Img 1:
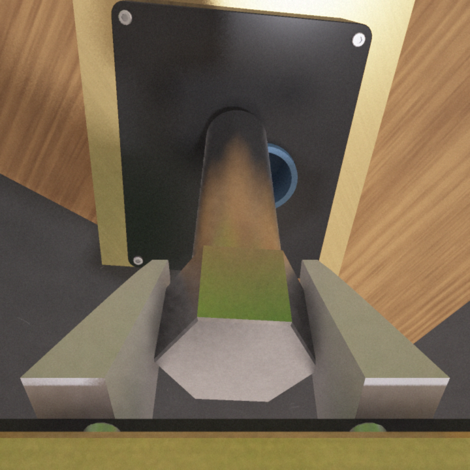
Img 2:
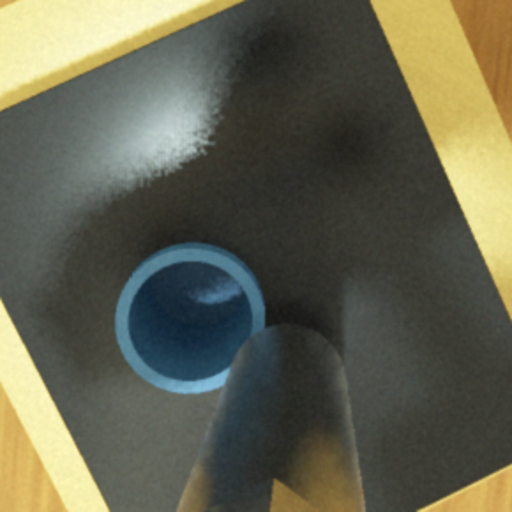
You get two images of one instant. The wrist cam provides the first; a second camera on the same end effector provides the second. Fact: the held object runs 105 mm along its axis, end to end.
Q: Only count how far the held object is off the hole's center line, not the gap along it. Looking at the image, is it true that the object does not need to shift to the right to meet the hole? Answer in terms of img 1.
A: No
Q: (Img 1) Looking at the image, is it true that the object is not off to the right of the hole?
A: Yes
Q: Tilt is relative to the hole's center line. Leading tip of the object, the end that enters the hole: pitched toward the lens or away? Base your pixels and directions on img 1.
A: Toward the lens
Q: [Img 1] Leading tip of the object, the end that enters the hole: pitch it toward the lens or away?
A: Away
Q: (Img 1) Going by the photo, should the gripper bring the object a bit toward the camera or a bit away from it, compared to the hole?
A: A bit away from the camera, 22 mm.
